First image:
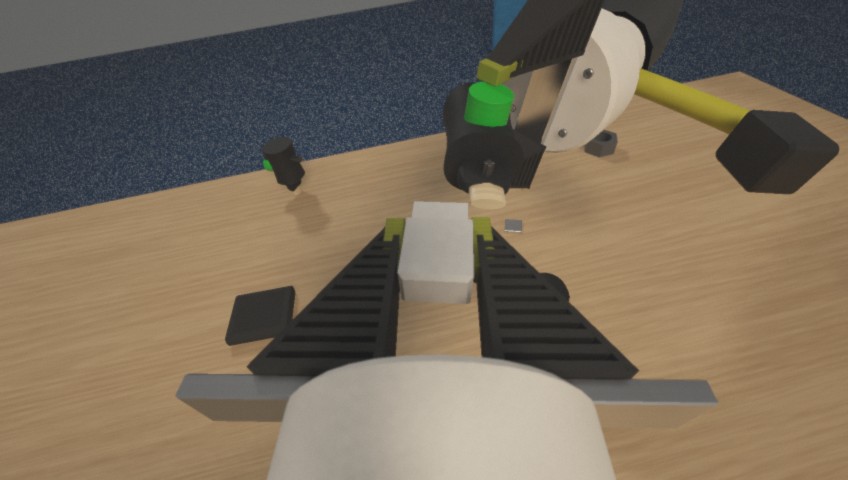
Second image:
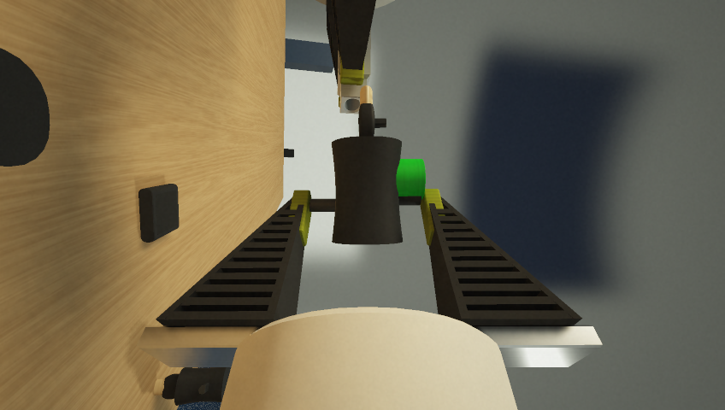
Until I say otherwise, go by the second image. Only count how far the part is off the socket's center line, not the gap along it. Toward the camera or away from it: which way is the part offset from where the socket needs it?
Toward
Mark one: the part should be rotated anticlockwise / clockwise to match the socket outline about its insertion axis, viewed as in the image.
clockwise
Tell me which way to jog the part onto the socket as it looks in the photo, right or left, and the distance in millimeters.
Left, 6 millimeters
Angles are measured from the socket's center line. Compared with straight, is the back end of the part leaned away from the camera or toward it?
Away from the camera
